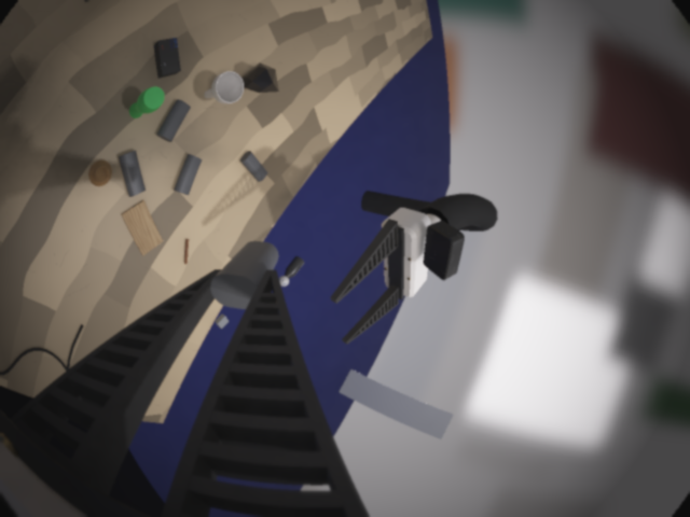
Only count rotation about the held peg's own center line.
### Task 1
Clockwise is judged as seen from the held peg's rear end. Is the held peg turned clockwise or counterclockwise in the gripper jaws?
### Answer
Clockwise
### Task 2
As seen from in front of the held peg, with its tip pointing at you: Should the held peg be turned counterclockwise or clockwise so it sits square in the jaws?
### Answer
Clockwise
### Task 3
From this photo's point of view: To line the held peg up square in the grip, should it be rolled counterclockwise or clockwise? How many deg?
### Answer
Counterclockwise, 6.8°
